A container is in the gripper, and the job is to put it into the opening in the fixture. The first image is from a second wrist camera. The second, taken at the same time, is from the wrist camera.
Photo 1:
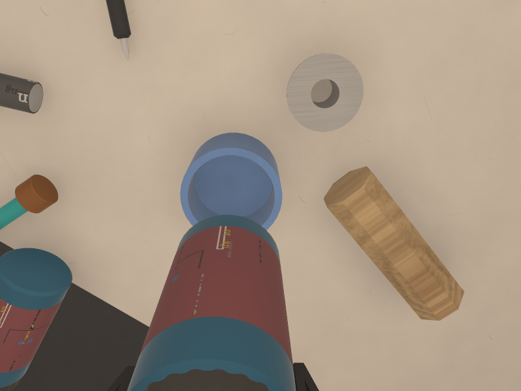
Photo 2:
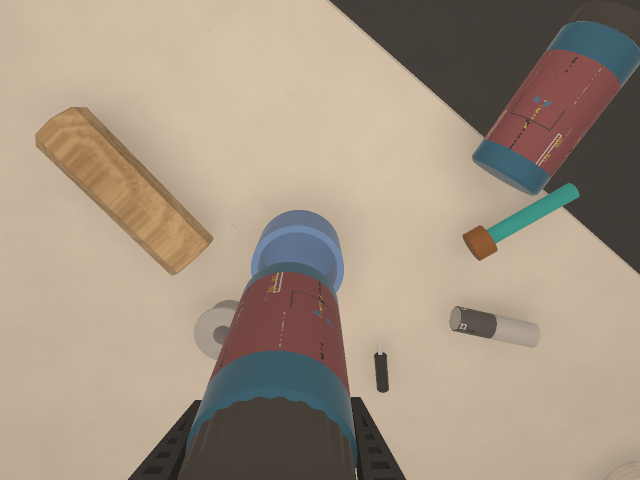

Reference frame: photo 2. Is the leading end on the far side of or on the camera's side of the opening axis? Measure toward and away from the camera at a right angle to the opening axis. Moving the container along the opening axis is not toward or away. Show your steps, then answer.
Photo 2: leading end at [290, 305], opening at [297, 270]
Photo 1: leading end at [228, 260], opening at [231, 197]
Let g be the gap along the axis, d the offset away from photo 2's camera, and s the offset to the right in photo 2
s ≈ -2.4 mm
In photo 2 it looks 18.8 mm out along the axis: 0.39 g + 0.92 d + 0.01 s = 18.8
In photo 1 it looks 31.3 mm out along the axis: 0.36 g - 0.93 d + 0.03 s = 31.3
Solving: g = 66.8 mm, d = -7.9 mm
=> camera's side
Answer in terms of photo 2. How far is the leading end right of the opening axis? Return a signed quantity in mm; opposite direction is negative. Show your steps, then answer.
Leading end at [290, 305], opening at [297, 270]
Gap along the axis ≈ 66.6 mm
Pushed straight in, it lands at [295, 259]
Its miss has a component of 3.4 px left
Scale that way ≈ 1.43 px/mm
Offset = 3.4 / 1.43 = 2.4 mm
=> -2.4
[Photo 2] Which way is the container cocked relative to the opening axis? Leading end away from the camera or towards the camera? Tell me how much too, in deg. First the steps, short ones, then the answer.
If it were straight, the container would be seen about 28° from end-on
It's seen about 28° from end-on
Its tail end leans 28 - 28 = 0°
=> 0°
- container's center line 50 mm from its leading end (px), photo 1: [221, 324]
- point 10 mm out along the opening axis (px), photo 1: [230, 203]
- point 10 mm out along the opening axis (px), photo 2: [297, 276]
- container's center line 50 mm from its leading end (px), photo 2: [283, 362]
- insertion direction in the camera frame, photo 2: [-0.02, -0.32, 0.95]
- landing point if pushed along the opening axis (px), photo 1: [233, 208]
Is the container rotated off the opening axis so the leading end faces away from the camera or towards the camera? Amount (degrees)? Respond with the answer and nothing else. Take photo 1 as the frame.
0°
